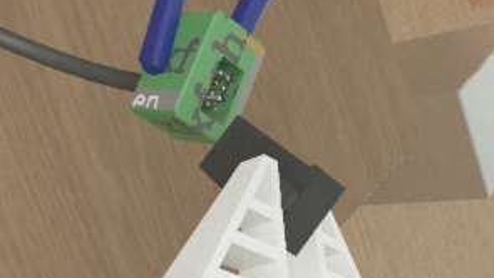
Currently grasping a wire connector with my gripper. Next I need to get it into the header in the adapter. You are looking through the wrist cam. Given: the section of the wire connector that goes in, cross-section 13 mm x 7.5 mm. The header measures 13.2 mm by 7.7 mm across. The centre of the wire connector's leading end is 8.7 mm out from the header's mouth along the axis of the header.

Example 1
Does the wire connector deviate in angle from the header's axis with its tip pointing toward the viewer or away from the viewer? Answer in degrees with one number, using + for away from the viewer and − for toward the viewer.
10

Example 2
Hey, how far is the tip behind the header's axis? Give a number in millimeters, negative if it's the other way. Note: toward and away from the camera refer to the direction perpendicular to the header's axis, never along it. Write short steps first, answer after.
Tip at [229, 148], header at [222, 90]
Gap along the axis ≈ 8.7 mm
Pushed straight in, it lands at [200, 144]
Its miss has a component of 16.8 px toward the viewer
Scale that way ≈ 3.48 px/mm
Offset = 16.8 / 3.48 = 4.8 mm
So: -4.8

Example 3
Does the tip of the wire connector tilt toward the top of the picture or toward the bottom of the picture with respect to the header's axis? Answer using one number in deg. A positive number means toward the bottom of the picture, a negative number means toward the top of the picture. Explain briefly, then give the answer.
Tip at [229, 148]
20 mm back along its center line: [284, 193]
If it were straight, that would be at [305, 159]
The difference has a component of 35.9 px toward the bottom of the picture
At about 5.64 px/mm, that's 35.9 / 5.64 = 6.4 mm
Its rear end leans asin(6.4 / 20) = 19° that way, so its tip points toward the top of the picture
So: -19

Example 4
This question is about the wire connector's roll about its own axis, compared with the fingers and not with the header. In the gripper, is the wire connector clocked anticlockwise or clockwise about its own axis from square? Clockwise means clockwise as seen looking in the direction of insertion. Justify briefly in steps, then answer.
Across its tip, its midline runs from [209, 174] to [248, 122]
Square in the fingers, that would run from [211, 175] to [246, 120]
So it's rolled about 5° clockwise
So: Clockwise

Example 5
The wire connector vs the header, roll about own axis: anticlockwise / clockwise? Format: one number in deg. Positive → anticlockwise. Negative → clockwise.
-2
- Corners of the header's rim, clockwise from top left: [222, 55], [244, 72], [223, 126], [199, 110]
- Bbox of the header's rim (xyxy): [199, 55, 244, 126]
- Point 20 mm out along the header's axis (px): [292, 95]
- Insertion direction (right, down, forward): [-0.71, -0.01, 0.71]
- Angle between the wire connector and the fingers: 45°
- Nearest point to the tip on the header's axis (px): [251, 92]
